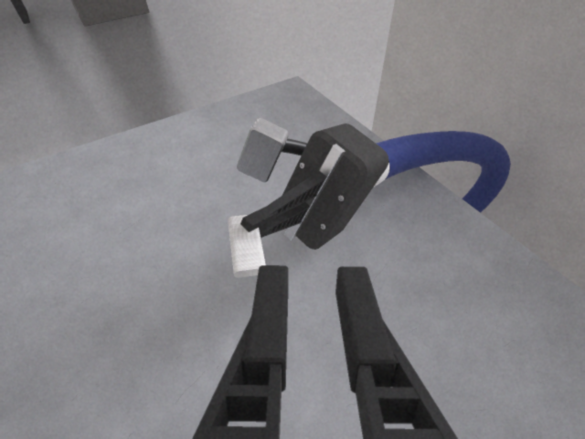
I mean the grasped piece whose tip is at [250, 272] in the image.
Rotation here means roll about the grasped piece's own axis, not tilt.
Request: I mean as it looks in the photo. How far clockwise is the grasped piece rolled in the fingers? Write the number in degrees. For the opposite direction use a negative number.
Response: -18
